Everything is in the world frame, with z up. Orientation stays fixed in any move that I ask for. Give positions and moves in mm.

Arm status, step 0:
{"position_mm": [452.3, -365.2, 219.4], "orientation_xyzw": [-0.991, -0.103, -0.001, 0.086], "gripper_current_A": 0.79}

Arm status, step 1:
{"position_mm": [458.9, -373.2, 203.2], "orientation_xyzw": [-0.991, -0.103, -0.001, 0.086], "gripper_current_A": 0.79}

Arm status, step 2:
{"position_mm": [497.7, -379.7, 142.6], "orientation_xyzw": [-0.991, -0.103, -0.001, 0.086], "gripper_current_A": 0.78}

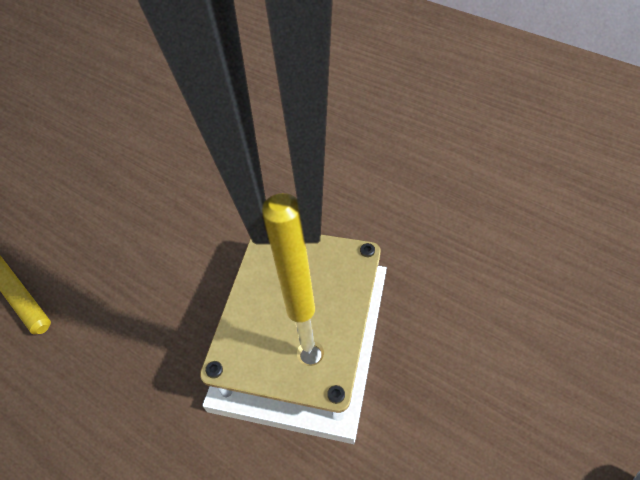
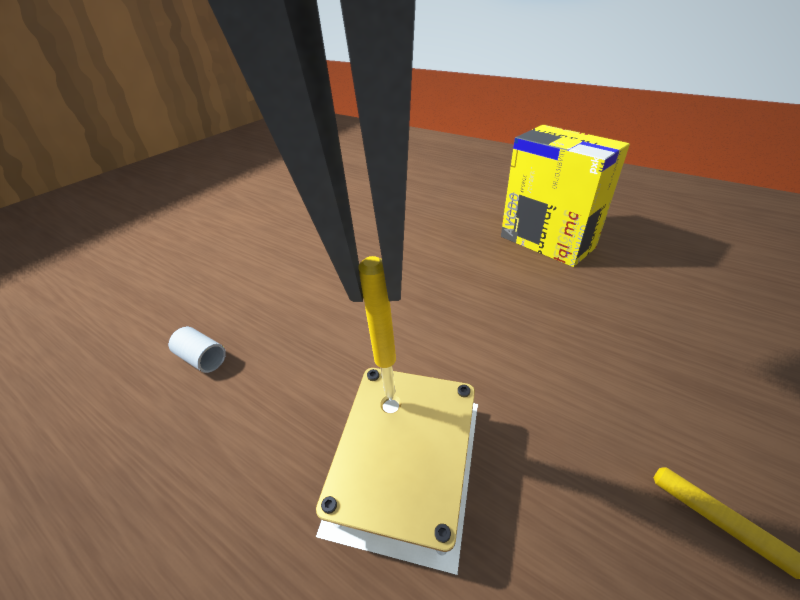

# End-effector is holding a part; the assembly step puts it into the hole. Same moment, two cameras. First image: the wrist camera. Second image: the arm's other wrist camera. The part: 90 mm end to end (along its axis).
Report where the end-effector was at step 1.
[458.9, -373.2, 203.2]
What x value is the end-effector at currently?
497.7 mm
